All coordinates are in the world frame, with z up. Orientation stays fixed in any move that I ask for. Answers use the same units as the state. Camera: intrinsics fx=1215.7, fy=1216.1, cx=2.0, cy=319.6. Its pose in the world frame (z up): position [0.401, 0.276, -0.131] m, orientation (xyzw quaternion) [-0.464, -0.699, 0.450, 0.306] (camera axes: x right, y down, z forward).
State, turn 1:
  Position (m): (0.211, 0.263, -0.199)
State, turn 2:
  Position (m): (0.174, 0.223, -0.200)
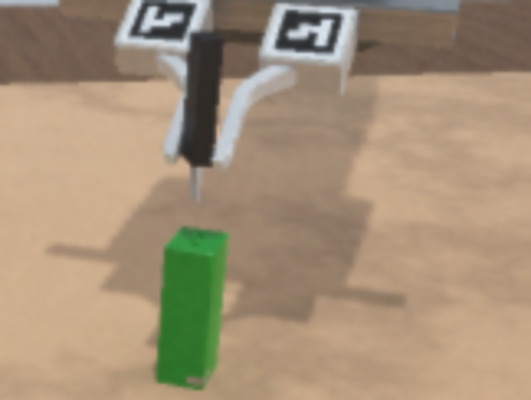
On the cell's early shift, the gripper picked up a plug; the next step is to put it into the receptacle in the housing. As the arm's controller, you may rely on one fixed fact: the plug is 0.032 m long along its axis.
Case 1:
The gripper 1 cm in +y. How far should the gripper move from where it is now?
(0.000, 0.010, 0.000)
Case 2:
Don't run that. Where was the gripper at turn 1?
(0.211, 0.263, -0.199)
